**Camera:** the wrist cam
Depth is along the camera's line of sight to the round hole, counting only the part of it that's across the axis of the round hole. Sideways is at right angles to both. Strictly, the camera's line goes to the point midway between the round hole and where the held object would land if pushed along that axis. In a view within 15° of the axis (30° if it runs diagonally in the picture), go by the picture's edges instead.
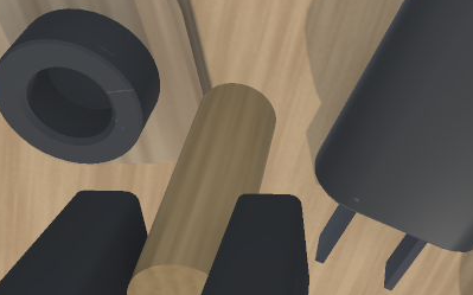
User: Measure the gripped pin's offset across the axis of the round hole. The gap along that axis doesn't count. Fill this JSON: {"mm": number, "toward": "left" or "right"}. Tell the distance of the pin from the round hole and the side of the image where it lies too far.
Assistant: {"mm": 19.7, "toward": "right"}
